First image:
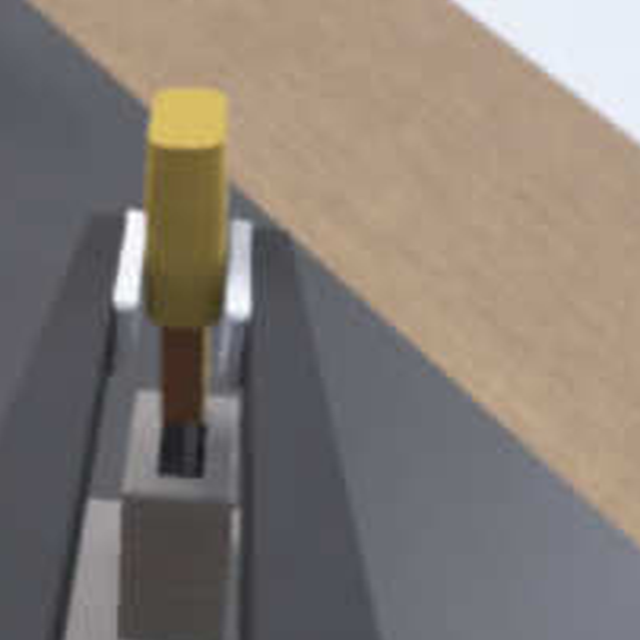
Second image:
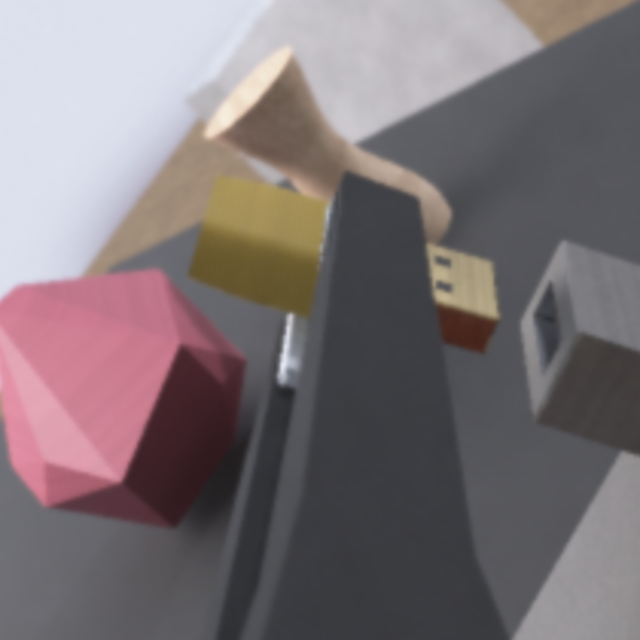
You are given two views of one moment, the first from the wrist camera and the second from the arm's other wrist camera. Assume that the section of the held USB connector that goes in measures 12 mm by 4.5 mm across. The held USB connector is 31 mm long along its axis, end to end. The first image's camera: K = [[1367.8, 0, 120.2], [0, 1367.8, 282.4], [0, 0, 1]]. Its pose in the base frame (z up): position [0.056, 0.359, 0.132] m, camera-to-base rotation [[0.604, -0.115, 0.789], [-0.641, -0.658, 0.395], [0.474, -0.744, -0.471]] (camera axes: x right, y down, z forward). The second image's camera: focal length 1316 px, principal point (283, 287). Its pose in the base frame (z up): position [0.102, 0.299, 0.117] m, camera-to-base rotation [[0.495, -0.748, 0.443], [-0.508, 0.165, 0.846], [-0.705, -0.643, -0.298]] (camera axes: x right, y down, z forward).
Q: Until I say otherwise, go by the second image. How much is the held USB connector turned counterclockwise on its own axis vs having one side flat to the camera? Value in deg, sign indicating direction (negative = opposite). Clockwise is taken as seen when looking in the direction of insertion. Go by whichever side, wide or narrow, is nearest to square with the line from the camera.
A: -28
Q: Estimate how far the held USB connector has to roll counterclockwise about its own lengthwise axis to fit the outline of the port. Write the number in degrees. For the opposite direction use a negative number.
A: 0
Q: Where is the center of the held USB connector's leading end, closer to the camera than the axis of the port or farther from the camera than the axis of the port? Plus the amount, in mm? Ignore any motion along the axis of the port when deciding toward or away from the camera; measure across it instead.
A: 0 mm
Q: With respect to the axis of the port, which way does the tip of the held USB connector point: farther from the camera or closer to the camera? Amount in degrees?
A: closer, 1°
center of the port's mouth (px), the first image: (182, 441)
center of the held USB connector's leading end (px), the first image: (185, 391)
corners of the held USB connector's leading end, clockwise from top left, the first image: (167, 359), (209, 360), (205, 425), (160, 424)
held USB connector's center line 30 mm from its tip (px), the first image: (188, 122)
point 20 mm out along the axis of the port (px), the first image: (192, 276)
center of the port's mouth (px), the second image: (546, 327)
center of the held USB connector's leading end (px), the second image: (489, 307)
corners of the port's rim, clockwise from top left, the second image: (551, 277), (562, 339), (542, 379), (532, 315)
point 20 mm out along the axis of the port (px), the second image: (363, 266)
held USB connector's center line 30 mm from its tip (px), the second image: (207, 226)
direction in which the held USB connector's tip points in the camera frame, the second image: [0.96, 0.27, 0.06]
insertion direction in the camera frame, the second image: [0.95, 0.31, 0.08]
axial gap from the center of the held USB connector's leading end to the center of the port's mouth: 6 mm
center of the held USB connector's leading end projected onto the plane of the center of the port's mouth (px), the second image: (546, 326)
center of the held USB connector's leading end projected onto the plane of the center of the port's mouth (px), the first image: (182, 440)
